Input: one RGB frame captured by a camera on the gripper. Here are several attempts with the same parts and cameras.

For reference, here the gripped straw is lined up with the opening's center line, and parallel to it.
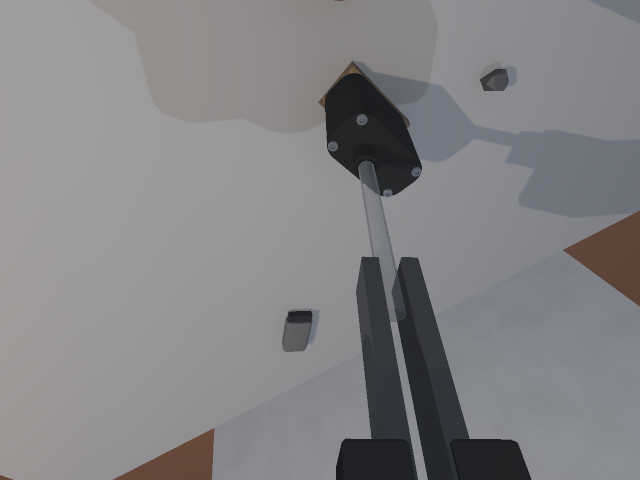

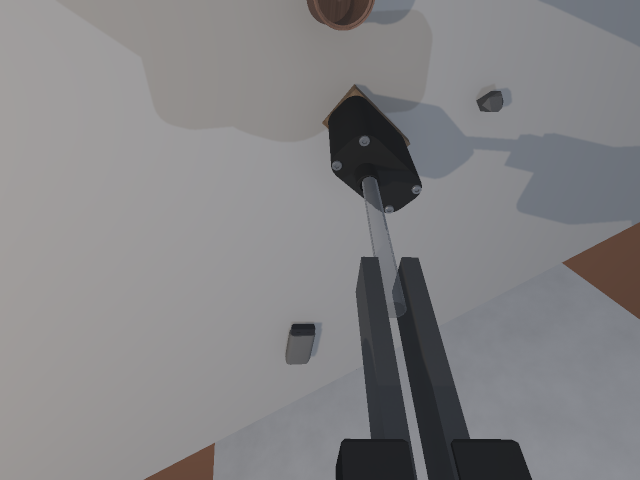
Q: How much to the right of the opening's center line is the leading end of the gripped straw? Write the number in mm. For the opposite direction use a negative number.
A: +0.8
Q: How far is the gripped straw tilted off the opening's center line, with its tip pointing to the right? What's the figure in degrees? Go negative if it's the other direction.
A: 0
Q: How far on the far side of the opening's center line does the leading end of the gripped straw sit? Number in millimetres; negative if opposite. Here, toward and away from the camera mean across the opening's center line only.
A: -2.2
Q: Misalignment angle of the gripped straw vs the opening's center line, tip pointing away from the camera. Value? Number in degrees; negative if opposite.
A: +7
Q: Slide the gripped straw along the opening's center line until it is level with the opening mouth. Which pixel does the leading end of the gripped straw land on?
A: (369, 182)
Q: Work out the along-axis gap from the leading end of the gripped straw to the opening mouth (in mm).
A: 1.2

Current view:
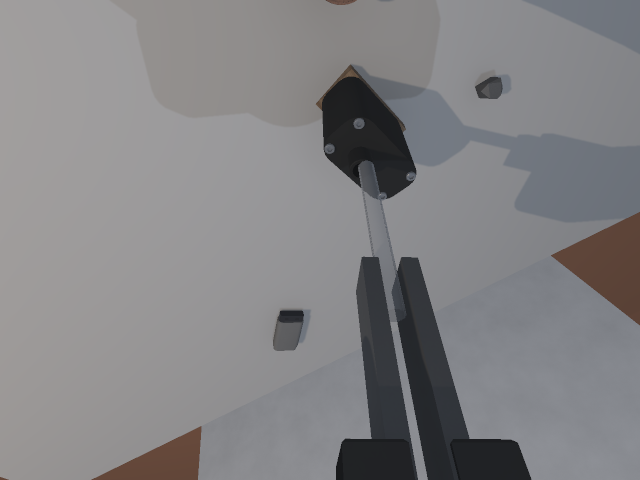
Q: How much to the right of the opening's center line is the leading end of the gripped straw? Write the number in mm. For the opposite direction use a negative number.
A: +2.5
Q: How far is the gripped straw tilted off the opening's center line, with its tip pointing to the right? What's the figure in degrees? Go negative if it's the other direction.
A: 0
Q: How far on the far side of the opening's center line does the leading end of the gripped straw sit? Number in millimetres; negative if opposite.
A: -2.0
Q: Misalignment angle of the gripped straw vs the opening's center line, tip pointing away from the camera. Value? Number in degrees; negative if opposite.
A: 0
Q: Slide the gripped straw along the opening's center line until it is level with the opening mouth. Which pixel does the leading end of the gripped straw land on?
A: (365, 166)
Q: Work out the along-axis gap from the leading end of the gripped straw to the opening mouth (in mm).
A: 0.8

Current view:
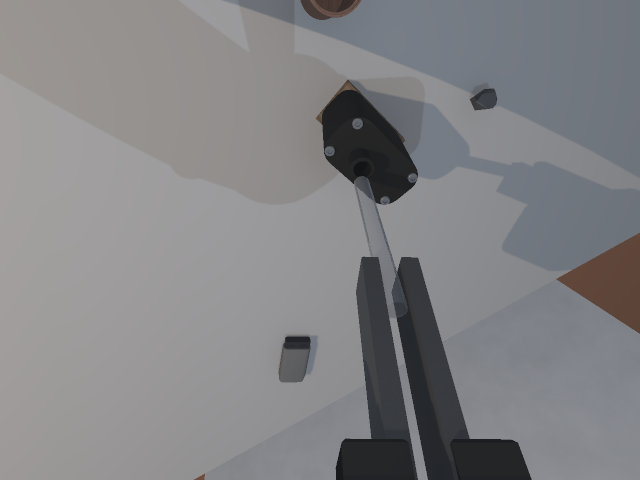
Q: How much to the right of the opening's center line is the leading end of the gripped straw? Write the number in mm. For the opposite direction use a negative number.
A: -2.3
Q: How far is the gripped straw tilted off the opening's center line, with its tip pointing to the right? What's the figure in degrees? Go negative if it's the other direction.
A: -1
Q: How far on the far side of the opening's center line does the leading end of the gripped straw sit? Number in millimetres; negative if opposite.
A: +7.5
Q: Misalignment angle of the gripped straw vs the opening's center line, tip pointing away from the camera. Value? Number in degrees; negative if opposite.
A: 0
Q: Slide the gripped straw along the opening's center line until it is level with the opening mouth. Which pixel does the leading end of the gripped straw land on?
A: (361, 182)
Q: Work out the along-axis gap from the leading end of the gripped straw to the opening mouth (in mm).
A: 0.5
